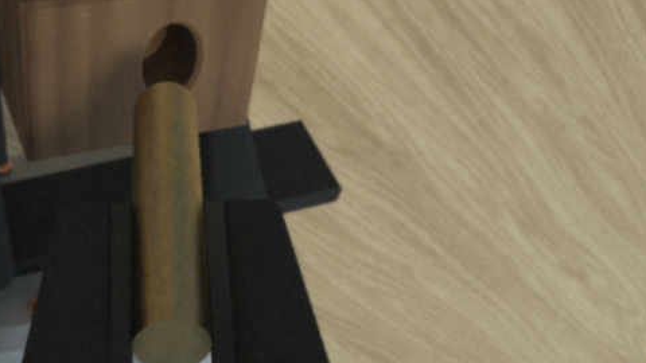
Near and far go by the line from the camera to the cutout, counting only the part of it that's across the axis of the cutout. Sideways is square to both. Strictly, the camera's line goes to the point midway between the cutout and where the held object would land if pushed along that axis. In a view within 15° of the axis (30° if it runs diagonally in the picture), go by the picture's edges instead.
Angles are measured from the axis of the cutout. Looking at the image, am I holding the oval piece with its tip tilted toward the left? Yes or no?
No

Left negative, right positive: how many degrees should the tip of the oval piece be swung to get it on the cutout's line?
-22°

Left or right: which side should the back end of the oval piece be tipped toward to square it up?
Right

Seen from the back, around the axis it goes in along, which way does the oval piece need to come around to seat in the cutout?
Clockwise

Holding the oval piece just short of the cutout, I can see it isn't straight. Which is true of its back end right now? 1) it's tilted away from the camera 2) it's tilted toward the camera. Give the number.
1

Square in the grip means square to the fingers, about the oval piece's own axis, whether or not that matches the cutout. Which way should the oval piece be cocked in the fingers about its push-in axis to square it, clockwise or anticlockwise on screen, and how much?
anticlockwise, 5°

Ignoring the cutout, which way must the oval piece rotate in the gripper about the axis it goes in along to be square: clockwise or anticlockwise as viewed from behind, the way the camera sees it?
anticlockwise

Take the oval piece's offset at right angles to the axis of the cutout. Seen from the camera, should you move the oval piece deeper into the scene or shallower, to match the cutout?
Deeper

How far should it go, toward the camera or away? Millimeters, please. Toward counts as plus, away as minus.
-2.9 mm

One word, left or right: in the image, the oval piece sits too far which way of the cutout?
left

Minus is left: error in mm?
-4.5 mm

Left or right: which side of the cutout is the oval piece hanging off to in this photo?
left
